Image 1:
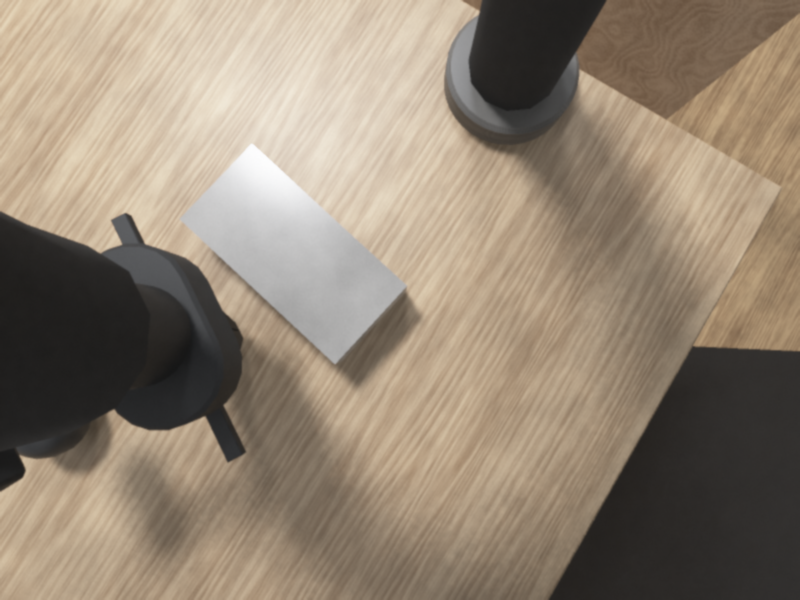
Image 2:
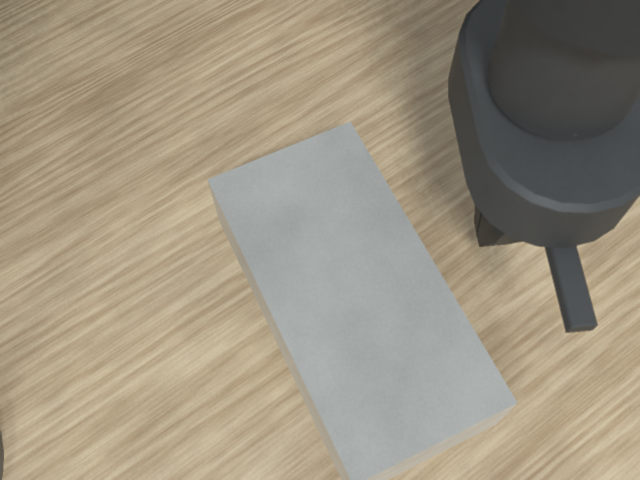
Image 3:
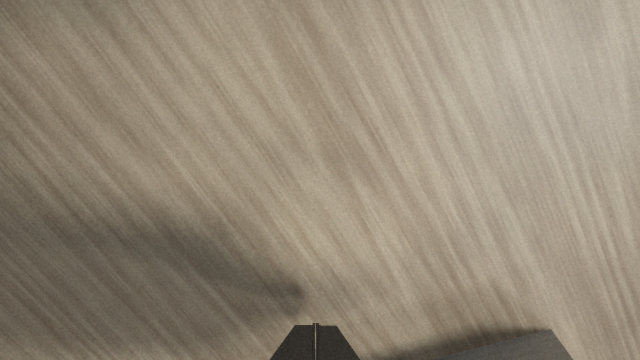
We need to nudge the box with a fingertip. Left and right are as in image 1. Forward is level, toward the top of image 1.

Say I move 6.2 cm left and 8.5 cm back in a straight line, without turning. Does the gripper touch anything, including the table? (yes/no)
no
